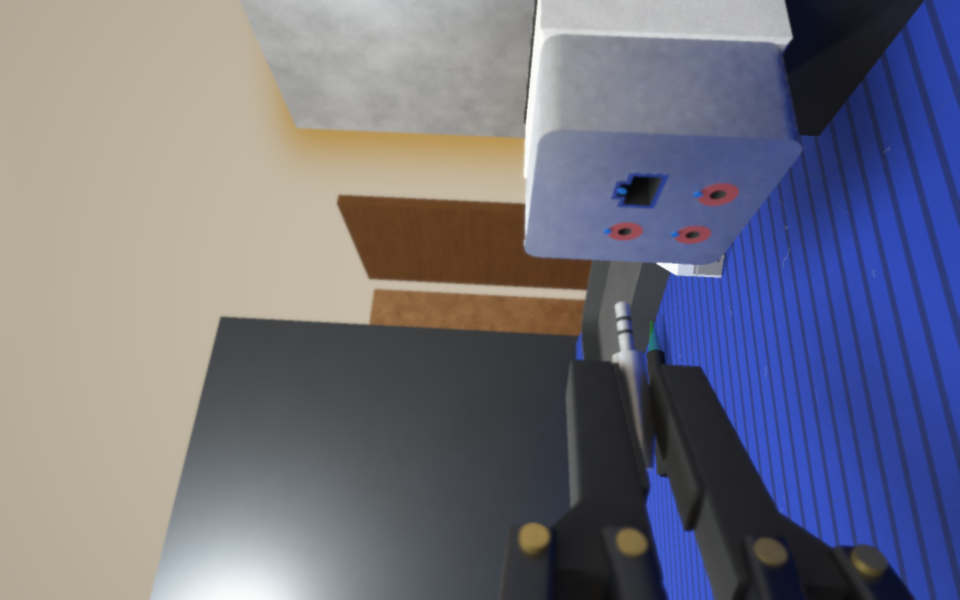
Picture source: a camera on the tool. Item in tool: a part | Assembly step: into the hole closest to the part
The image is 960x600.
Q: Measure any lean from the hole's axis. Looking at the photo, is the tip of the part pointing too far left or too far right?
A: It's pointing too far left.
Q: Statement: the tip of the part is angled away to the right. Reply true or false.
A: false
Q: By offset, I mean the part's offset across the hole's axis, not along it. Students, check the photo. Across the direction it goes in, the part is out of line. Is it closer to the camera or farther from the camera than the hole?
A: Closer
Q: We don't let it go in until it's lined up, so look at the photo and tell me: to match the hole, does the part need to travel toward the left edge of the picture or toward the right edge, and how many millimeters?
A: Toward the right edge, 1.7 mm
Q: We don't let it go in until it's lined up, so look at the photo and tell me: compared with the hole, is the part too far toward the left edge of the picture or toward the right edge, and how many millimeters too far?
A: Toward the left edge, 1.7 mm
